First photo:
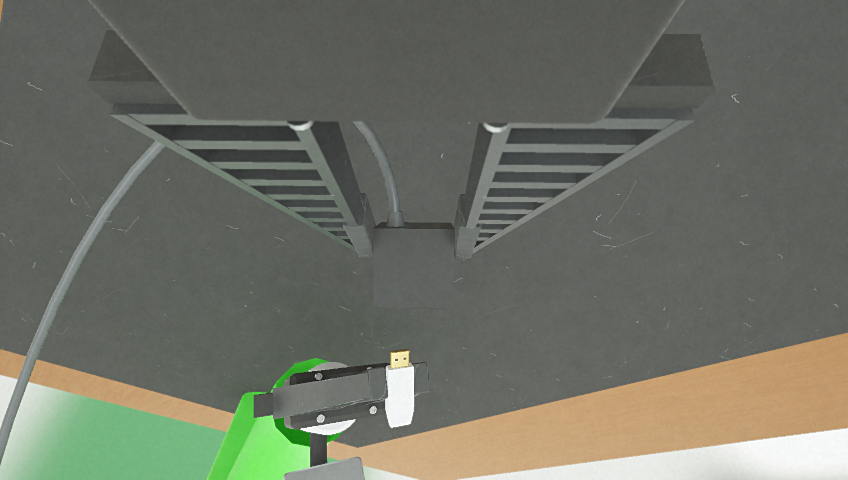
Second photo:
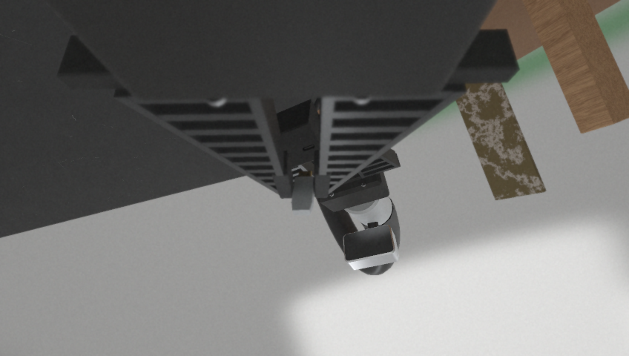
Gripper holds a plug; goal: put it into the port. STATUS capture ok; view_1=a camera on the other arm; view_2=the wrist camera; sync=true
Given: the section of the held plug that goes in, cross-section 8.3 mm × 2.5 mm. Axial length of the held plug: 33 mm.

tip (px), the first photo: [399, 350]
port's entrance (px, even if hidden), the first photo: [395, 301]
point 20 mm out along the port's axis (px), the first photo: [395, 345]
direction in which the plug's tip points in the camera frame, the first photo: [0.01, -0.99, -0.12]
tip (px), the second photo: [305, 172]
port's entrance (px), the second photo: [308, 147]
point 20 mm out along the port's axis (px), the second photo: [306, 166]
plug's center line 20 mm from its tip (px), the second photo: [303, 195]
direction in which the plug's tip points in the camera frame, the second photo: [0.04, -0.66, 0.75]
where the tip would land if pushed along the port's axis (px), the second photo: [307, 152]
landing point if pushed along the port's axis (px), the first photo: [400, 303]
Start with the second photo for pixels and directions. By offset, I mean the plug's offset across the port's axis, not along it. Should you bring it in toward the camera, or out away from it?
In toward the camera
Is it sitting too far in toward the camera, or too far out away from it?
Too far out away from it
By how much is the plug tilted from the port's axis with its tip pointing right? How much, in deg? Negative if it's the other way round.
-0.4
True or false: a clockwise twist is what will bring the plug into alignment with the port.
False
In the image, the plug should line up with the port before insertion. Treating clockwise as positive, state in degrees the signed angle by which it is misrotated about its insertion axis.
+20.6°
